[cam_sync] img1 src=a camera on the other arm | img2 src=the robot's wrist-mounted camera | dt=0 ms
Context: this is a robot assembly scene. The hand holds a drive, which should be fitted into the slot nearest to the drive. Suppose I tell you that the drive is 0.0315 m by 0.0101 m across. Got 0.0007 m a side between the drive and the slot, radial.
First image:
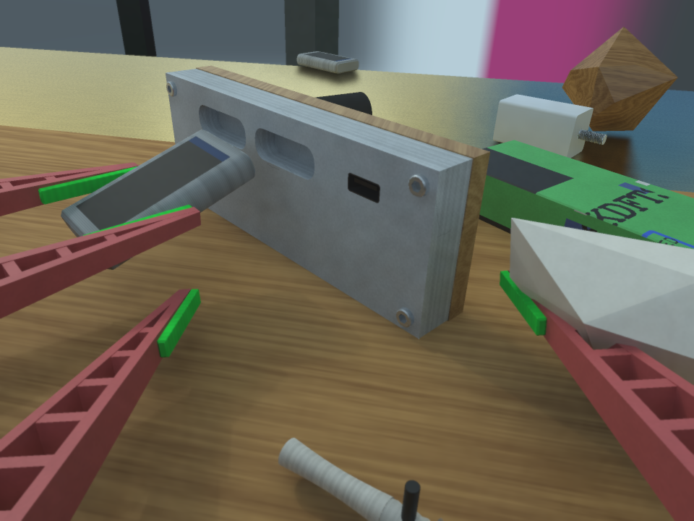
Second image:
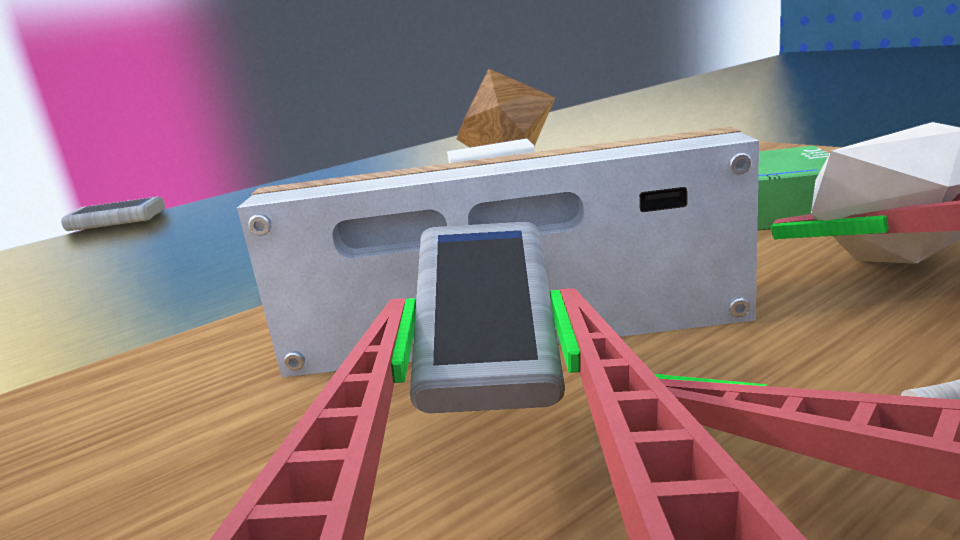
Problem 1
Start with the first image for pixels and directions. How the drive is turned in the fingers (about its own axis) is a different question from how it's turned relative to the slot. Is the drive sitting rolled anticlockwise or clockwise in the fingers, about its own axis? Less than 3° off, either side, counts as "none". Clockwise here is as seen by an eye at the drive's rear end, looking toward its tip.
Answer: none
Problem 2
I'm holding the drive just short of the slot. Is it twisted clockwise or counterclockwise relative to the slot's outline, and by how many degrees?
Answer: Clockwise, 4 degrees.
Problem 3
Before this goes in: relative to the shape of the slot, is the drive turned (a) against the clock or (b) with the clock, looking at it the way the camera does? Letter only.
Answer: b
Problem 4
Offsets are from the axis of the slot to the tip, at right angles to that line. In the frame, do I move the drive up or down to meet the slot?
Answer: down
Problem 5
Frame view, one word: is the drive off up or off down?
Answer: up
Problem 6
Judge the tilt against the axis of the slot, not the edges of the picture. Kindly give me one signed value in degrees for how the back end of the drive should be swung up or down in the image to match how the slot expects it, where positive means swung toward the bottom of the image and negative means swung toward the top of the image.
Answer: -16°
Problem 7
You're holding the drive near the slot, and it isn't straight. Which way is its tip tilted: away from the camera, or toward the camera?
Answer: toward
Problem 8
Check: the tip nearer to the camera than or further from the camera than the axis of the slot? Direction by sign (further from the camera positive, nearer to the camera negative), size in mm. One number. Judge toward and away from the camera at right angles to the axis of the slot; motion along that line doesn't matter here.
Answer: 12
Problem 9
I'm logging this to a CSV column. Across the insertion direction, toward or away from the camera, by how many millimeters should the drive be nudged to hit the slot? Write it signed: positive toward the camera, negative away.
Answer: 12
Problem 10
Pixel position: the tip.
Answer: [229, 151]
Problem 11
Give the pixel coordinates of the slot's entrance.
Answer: [283, 153]
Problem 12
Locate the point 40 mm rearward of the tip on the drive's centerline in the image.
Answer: [127, 214]
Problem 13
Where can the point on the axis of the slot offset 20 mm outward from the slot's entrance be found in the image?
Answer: [233, 166]
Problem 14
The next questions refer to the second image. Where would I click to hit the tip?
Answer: [480, 237]
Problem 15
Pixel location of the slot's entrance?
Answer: [525, 217]
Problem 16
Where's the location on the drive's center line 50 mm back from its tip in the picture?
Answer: [486, 378]
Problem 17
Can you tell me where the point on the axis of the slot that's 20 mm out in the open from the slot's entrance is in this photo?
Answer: [532, 238]
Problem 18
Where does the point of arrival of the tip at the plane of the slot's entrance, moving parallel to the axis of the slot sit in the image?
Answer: [479, 223]
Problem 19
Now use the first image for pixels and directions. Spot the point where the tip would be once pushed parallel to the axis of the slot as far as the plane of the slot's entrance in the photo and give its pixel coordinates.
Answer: [260, 143]
